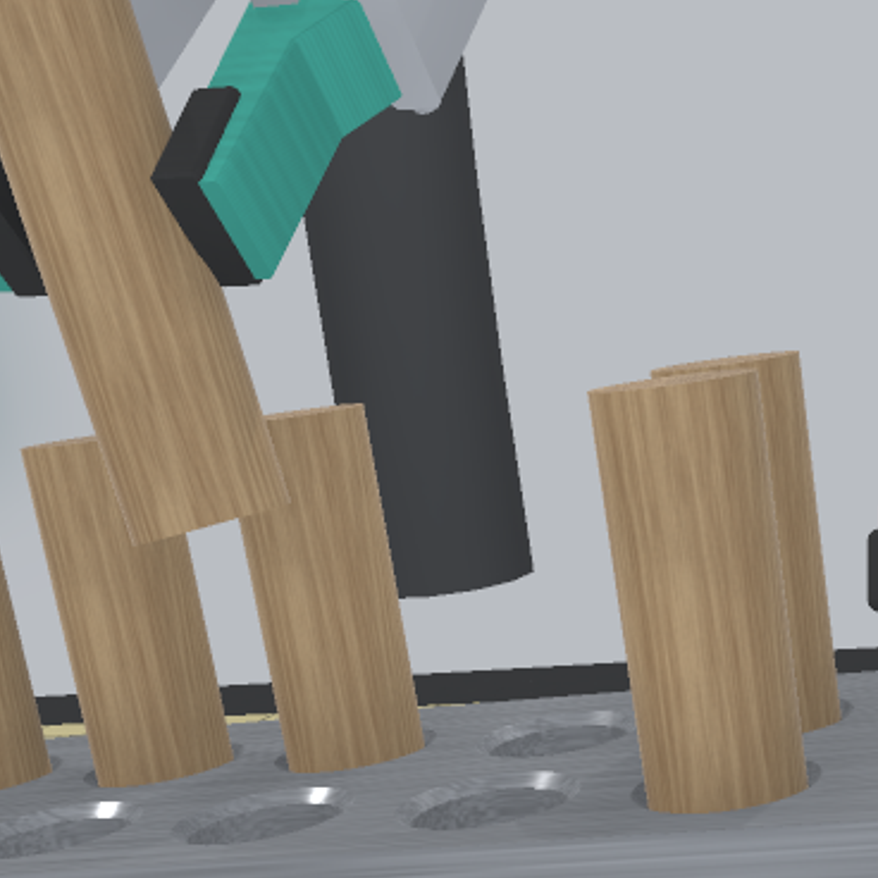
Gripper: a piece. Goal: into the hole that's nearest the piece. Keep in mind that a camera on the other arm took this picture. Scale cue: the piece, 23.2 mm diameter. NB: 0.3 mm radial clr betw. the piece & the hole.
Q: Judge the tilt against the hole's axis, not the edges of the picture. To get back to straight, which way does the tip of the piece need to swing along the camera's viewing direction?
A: Away from the camera
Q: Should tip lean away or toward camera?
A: away
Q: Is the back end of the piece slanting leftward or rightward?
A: It slants leftward.
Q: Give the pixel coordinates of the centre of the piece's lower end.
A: (213, 524)
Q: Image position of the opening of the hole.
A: (263, 814)
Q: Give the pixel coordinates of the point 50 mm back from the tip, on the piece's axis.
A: (98, 176)
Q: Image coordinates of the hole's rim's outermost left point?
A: (183, 830)
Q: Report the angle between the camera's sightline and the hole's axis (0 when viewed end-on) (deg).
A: 76°
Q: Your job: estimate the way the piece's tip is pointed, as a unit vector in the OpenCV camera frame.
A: [0.26, 0.94, 0.21]
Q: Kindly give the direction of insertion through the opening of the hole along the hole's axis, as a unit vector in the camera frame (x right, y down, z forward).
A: [0.13, 0.96, 0.27]
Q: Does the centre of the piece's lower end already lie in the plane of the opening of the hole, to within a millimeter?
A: no
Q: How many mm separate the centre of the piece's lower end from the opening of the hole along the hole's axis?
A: 44.3 mm
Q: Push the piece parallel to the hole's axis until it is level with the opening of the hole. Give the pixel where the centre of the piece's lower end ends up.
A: (273, 813)
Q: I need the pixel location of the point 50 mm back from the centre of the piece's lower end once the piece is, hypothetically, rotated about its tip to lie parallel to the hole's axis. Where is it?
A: (139, 165)
